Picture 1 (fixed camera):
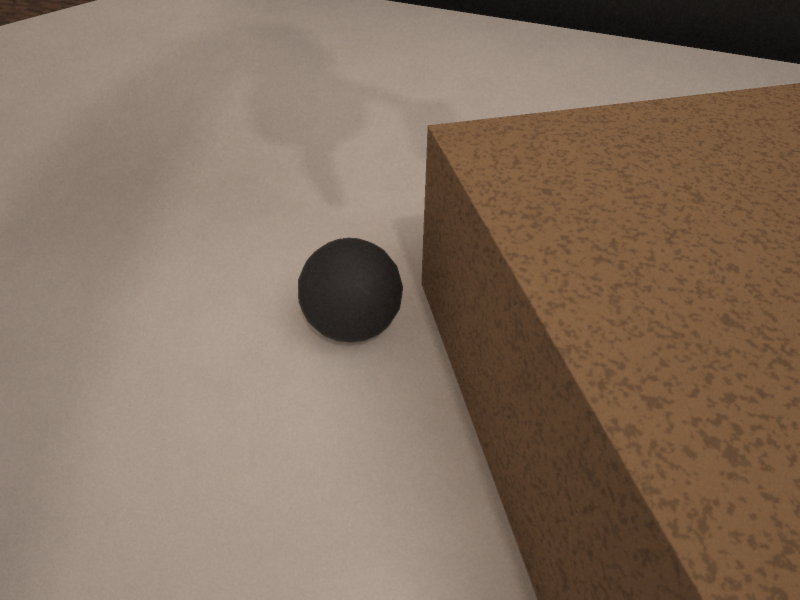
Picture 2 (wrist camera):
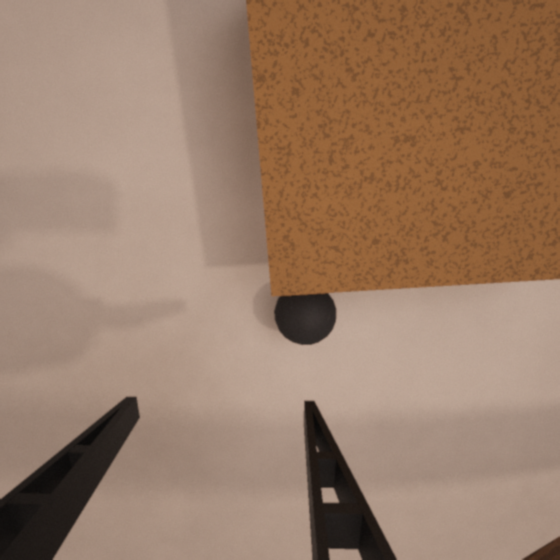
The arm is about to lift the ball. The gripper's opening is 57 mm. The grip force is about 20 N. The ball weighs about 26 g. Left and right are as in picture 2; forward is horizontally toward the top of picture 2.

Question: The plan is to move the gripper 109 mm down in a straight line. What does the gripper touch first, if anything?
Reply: The ball
